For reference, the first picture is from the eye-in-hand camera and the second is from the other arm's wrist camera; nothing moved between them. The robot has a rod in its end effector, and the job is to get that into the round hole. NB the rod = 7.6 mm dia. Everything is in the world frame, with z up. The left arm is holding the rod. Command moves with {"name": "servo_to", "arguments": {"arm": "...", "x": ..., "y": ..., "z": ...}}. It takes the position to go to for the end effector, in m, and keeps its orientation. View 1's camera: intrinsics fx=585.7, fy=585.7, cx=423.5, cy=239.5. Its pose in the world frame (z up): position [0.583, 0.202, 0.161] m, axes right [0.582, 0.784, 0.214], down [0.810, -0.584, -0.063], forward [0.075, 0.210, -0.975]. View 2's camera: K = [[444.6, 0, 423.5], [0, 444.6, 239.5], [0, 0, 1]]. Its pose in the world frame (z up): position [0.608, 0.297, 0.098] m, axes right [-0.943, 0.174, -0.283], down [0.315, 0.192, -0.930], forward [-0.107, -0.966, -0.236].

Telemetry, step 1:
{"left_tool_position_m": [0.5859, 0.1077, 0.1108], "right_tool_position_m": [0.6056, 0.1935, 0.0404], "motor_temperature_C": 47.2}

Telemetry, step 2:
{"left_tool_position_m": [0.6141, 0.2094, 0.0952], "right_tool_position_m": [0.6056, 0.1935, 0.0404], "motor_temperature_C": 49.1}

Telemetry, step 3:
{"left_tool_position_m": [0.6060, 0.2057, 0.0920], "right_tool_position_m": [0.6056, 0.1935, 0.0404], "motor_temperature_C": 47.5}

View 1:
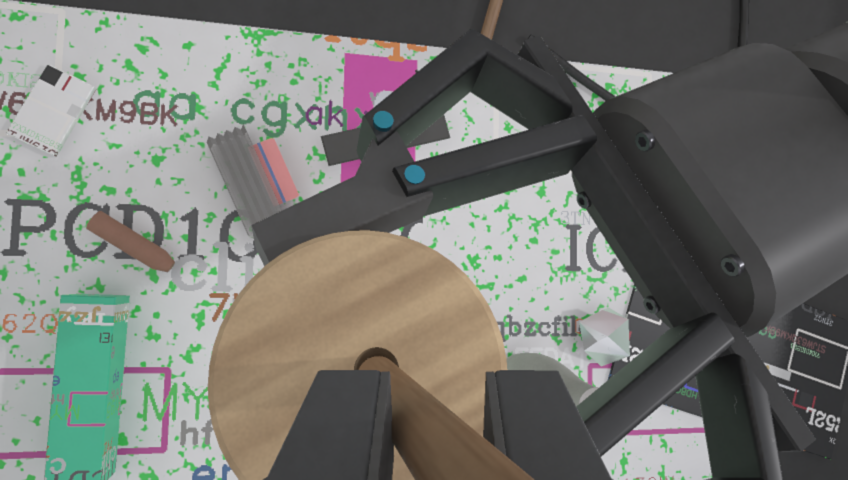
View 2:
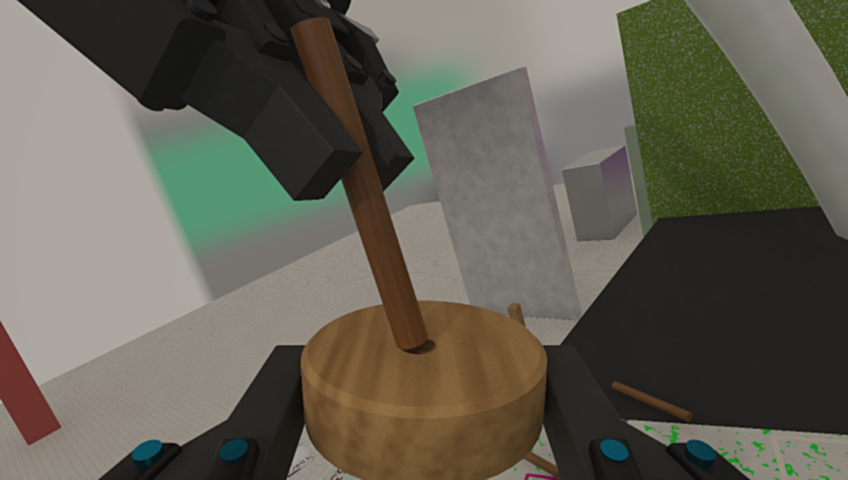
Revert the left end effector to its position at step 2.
{"name": "servo_to", "arguments": {"arm": "left", "x": 0.6141, "y": 0.2094, "z": 0.0952}}
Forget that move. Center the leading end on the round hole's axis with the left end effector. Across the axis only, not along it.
{"name": "servo_to", "arguments": {"arm": "left", "x": 0.6048, "y": 0.2064, "z": 0.0916}}
